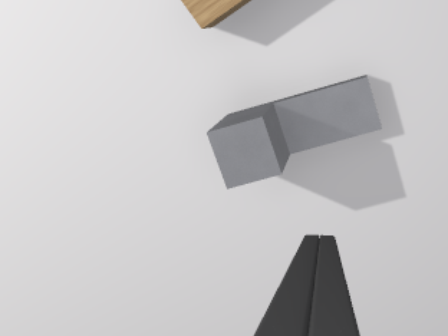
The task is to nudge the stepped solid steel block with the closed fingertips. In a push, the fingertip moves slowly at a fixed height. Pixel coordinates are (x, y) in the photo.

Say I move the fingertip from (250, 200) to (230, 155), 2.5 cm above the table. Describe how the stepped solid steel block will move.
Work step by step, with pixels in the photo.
In the photo, it goes mostly up.
The center of mass is at (274, 134).
The push's line passes left of the center of mass.
Pushing up, left of the center of mass, turns it clockwise.
Answer: It slides, and turns clockwise by about 20° (seen from above).
